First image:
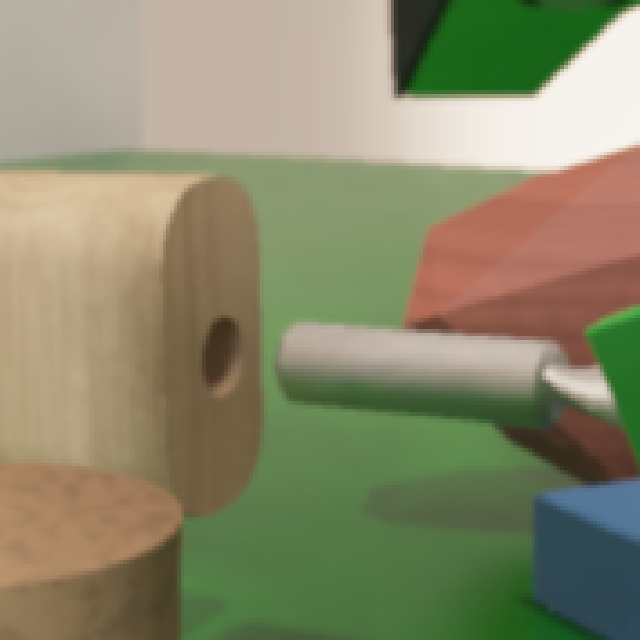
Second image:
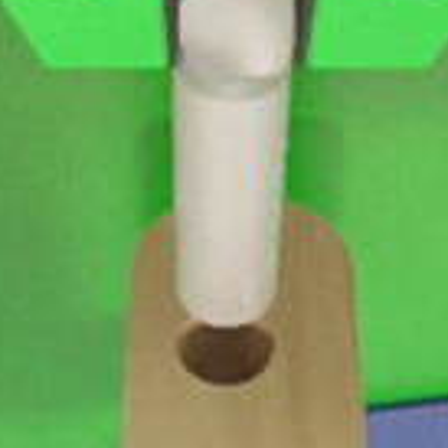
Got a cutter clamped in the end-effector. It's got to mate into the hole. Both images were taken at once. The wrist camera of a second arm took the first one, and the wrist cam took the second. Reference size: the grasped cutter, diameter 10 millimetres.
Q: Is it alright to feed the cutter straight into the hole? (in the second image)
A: Yes. It's lined up and straight, so guide it straight in.
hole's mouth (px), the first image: (222, 356)
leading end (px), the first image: (290, 362)
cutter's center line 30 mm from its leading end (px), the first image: (521, 383)
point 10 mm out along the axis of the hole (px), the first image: (292, 362)
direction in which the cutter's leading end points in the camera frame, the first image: [-0.82, -0.07, 0.56]
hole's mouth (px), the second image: (225, 344)
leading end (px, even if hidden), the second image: (226, 290)
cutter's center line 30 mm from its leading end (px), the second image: (231, 86)
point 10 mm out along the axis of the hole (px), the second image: (226, 289)
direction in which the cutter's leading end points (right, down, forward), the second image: [-0.01, 0.60, 0.80]
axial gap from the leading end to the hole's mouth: 10 mm
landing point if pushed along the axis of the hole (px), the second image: (225, 344)
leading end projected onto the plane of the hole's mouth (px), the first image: (222, 356)
